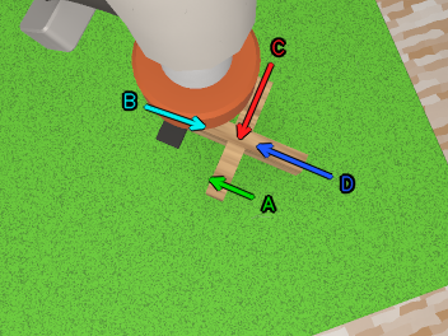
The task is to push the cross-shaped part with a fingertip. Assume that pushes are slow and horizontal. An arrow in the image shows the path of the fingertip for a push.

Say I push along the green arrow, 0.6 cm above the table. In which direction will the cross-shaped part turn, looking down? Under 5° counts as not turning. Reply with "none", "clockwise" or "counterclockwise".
clockwise
